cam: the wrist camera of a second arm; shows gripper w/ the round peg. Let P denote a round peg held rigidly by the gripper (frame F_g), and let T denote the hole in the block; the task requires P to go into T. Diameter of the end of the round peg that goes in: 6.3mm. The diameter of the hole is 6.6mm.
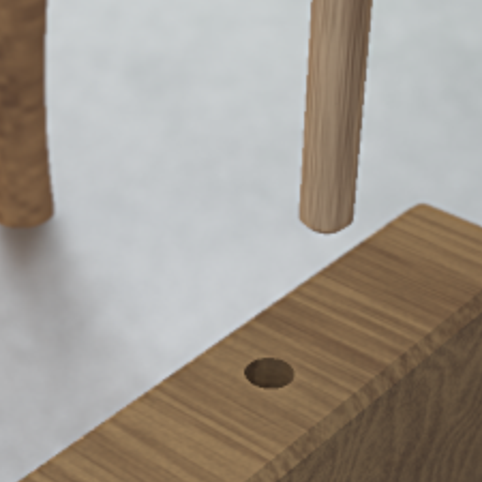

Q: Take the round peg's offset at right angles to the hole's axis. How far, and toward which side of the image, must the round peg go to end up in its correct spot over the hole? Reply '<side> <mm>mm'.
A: left 5.6mm
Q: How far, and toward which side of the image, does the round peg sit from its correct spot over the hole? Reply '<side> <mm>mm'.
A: right 5.6mm
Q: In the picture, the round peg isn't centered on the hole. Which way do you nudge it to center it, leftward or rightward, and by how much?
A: Leftward, 5.6 mm
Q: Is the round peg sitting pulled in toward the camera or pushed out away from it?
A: Pulled in toward the camera, 5.6 mm.
